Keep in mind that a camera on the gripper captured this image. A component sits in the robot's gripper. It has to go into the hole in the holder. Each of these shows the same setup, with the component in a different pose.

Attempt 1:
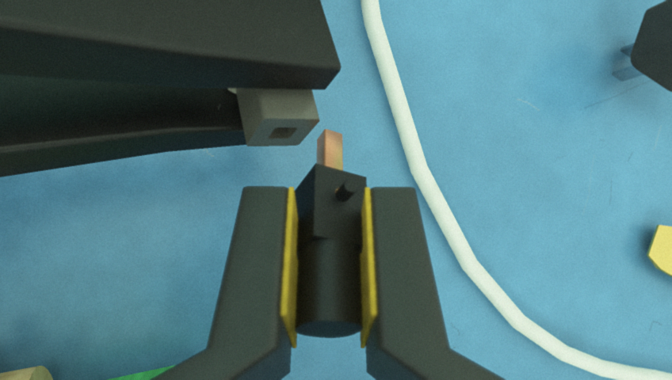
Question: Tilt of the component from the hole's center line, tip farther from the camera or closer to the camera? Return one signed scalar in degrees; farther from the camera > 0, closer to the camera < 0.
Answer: 17

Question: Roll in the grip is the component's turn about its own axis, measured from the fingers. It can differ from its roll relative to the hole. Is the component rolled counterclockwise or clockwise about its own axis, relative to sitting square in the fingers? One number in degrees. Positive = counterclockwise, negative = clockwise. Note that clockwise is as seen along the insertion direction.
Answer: -25

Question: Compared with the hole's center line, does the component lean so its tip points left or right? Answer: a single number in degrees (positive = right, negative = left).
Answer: 12

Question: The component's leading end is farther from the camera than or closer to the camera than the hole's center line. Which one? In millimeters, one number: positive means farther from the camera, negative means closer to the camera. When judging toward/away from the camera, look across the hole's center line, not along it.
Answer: 4
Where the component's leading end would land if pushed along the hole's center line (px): (328, 132)
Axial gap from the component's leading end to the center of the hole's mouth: 1 mm

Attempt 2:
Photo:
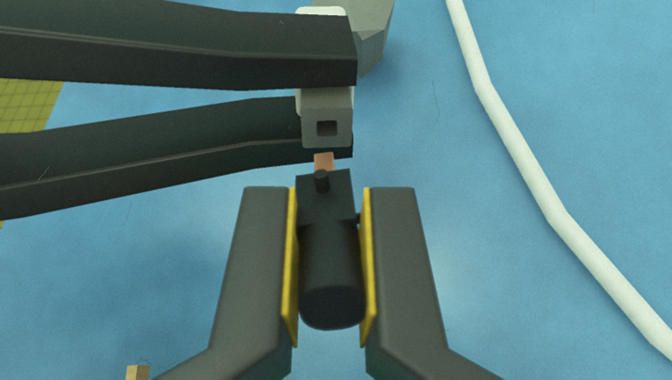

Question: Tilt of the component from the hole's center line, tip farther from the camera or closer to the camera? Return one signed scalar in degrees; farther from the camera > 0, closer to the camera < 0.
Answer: 11

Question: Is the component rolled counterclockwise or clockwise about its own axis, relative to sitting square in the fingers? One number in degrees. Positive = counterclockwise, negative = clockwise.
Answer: 8

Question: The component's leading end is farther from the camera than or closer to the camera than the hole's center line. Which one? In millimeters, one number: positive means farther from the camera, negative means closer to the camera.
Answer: 1
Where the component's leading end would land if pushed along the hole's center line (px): (323, 133)
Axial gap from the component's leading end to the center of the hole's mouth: 8 mm

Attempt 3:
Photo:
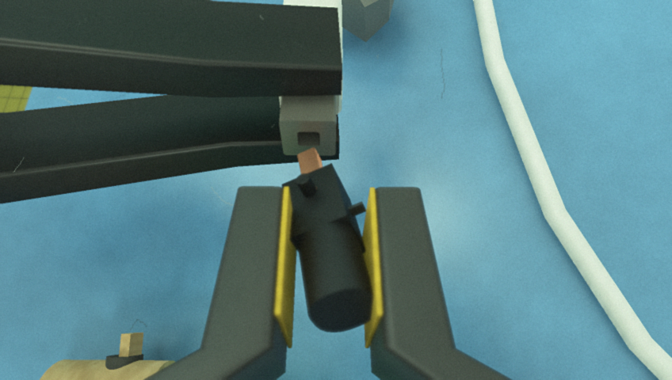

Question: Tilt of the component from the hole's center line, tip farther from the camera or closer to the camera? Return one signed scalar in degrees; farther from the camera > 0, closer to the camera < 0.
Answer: 18

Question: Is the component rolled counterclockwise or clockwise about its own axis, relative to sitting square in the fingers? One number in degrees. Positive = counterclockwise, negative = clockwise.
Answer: 22

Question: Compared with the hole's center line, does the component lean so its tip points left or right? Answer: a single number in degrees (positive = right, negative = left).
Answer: -9

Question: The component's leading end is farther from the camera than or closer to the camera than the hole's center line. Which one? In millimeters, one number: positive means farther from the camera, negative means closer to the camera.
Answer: 3
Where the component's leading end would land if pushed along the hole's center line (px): (309, 147)
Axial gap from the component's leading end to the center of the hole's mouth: 3 mm

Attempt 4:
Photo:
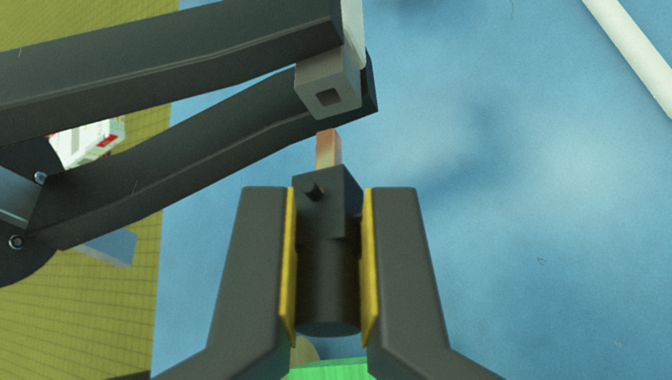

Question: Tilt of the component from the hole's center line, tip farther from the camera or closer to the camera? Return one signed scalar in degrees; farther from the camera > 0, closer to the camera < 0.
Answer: 0

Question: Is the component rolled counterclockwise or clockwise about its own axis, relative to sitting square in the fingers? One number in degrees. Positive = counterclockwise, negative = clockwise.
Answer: 24

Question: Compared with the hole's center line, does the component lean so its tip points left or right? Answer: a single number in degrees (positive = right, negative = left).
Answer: 0

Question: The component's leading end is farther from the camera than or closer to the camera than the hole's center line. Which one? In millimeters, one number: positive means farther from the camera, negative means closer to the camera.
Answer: 0
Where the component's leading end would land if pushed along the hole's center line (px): (328, 97)
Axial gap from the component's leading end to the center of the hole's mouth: 10 mm
